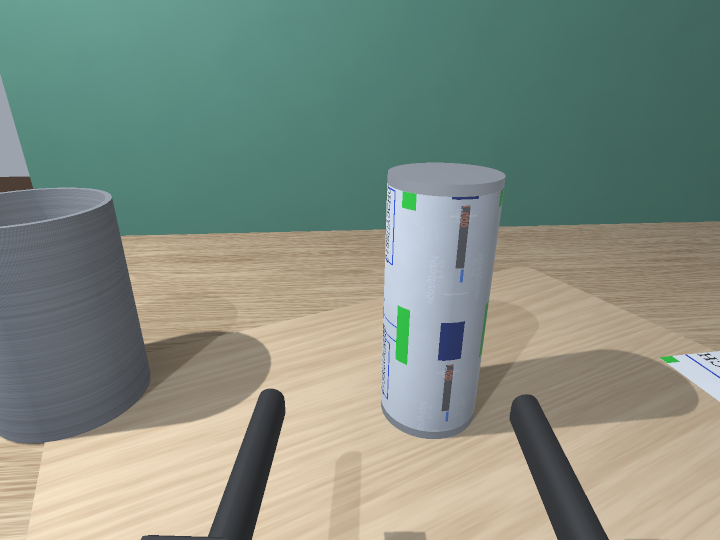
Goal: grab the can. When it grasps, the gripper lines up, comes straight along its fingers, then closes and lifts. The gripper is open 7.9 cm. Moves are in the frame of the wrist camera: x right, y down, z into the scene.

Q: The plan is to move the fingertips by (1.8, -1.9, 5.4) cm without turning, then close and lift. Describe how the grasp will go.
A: A finger catches its edge, and pushes it aside.

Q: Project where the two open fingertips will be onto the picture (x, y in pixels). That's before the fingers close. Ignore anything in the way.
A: (342, 330) and (509, 333)

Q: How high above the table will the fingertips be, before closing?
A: 6.3 cm

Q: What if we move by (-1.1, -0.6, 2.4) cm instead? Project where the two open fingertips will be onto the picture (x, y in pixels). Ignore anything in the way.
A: (268, 372) and (462, 376)
